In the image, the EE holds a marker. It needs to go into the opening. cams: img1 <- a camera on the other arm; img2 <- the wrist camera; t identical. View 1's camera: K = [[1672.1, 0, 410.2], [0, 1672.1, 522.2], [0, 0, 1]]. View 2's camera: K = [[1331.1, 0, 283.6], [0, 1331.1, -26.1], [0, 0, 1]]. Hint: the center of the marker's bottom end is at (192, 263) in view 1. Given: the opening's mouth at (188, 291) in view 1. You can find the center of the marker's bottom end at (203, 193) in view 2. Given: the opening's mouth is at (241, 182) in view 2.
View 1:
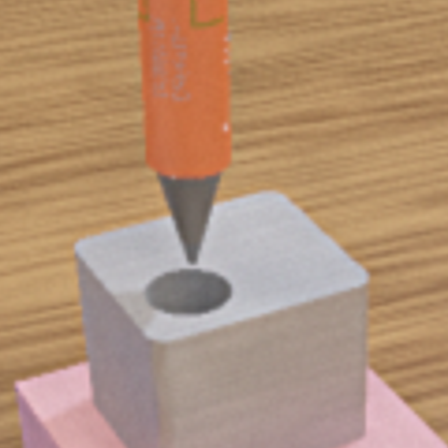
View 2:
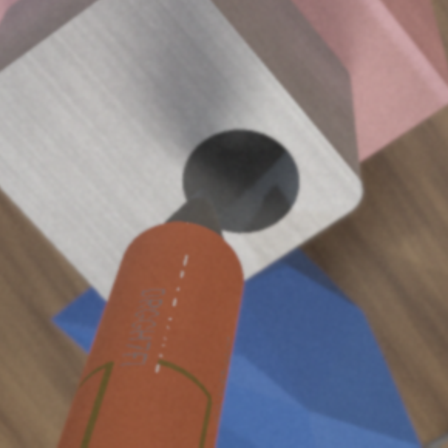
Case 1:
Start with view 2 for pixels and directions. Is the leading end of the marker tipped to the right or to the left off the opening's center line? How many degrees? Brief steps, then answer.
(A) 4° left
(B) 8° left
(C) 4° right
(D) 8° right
Leading end at (203, 193)
50 mm back along its center line: (148, 405)
If it were straight, that would be at (175, 410)
The difference has a component of 27.9 px to the left
At about 8.74 px/mm, that's 27.9 / 8.74 = 3.2 mm
Its back end leans asin(3.2 / 50) = 4° that way, so its leading end points to the right
Final answer: C
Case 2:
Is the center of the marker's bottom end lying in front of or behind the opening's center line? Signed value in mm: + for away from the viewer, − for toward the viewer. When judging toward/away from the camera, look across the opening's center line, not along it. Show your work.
View 2: leading end at (203, 193), opening at (241, 182)
View 1: leading end at (192, 263), opening at (188, 291)
Let g be the gap along the axis, d the offset away from view 2's camera, and s the offset to the right in view 2
s ≈ -5.5 mm
In view 2 it looks 2.1 mm out along the axis: 0.48 g + 0.87 d + 0.02 s = 2.1
In view 1 it looks 5.7 mm out along the axis: 0.85 g + 0.18 d - 0.5 s = 5.7
Solving: g = 3.3 mm, d = 0.7 mm
Final answer: +0.7
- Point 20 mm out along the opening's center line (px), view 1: (182, 205)
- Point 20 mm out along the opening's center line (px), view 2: (235, 252)
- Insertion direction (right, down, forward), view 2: [0.01, -0.34, 0.94]
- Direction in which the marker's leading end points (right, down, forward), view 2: [0.07, -0.33, 0.94]
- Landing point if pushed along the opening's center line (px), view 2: (204, 182)
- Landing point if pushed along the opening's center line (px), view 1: (193, 277)
